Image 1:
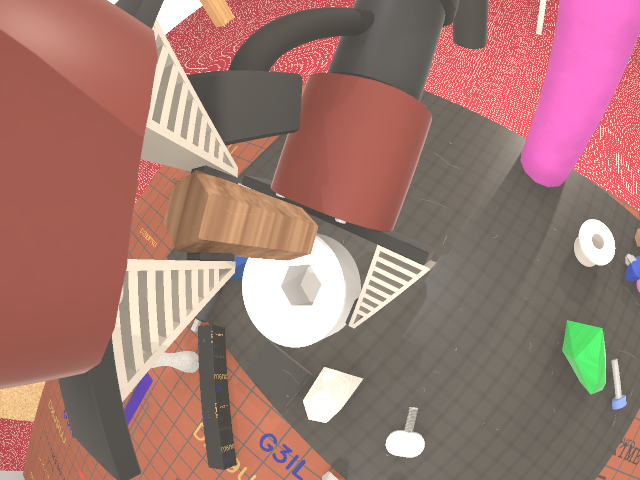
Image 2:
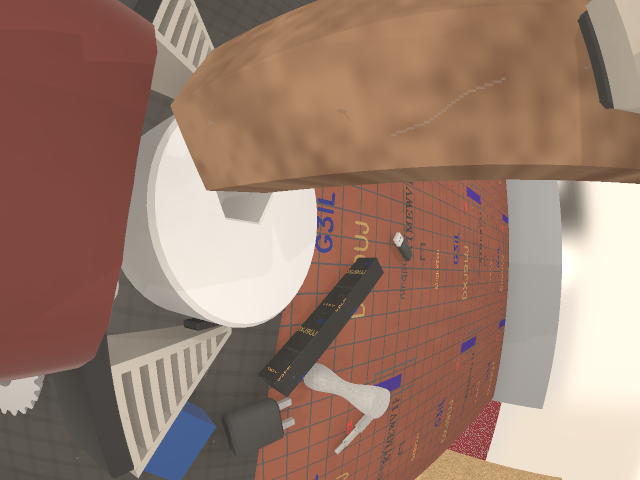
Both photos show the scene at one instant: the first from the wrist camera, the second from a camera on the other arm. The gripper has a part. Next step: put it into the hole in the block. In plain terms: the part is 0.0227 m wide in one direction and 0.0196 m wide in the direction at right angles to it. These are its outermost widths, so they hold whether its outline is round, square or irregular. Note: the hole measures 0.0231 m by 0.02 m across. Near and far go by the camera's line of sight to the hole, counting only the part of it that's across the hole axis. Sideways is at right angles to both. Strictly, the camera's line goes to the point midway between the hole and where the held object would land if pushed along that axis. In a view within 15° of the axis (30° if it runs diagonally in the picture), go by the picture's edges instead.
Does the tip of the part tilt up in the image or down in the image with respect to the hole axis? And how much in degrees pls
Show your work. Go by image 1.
Tip at (295, 234)
50 mm back along its center line: (200, 213)
If it were straight, that would be at (205, 214)
The difference has a component of 1.1 px up in the image
At about 3.55 px/mm, that's 1.1 / 3.55 = 0.3 mm
Its tail end leans asin(0.3 / 50) = 0° that way
Answer: 0 degrees

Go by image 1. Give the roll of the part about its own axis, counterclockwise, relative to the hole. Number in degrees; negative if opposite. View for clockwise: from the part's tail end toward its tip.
9

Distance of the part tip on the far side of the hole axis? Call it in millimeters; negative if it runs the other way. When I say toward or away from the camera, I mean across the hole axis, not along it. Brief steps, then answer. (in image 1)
Image 1: tip at (295, 234), hole at (299, 285)
Image 2: tip at (235, 124), hole at (246, 180)
Let g be the gap along the axis, d the offset away from image 1's camera, and s the offset downward in image 1
s ≈ -22.8 mm
In image 1 it looks -0.1 mm out along the axis: 0.5 g + 0.86 d + 0.14 s = -0.1
In image 2 it looks -0.1 mm out along the axis: 0.73 g + 0.01 d + 0.68 s = -0.1
Solving: g = 21.2 mm, d = -8.7 mm
Answer: -8.7

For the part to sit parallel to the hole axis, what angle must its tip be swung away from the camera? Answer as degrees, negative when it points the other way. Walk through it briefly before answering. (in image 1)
If it were straight, the part would be seen about 31° from end-on
It's seen about 34° from end-on
Its tail end leans 34 - 31 = 3° away from the camera, so its tip points toward the camera
Answer: 3
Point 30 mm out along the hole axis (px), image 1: (263, 288)
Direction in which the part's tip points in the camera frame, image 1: [0.47, 0.10, 0.88]
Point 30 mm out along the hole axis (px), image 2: (360, 159)
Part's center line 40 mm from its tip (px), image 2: (558, 75)
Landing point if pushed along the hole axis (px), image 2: (160, 157)
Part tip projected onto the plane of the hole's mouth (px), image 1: (318, 239)

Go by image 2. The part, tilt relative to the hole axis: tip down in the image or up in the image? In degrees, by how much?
Up, 2 degrees

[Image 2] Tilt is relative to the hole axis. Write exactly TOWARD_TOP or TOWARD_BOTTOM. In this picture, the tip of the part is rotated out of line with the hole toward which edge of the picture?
TOWARD_TOP
